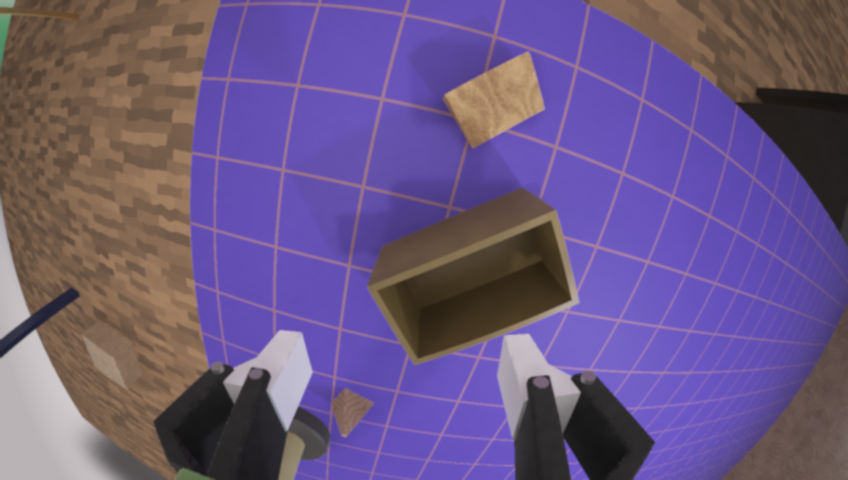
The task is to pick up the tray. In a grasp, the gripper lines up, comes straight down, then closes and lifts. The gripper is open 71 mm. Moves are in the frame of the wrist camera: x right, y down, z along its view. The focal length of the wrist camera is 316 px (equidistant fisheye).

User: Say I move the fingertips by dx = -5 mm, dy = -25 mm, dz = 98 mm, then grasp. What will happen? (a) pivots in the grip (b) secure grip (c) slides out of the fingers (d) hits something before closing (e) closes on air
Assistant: b

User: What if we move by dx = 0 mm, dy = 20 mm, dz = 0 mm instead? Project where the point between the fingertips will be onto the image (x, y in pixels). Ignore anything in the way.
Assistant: [401, 407]

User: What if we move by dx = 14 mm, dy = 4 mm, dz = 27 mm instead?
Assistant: [437, 345]

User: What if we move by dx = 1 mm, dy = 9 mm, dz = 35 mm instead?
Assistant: [408, 349]

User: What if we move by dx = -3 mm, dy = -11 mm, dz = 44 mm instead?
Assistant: [402, 305]
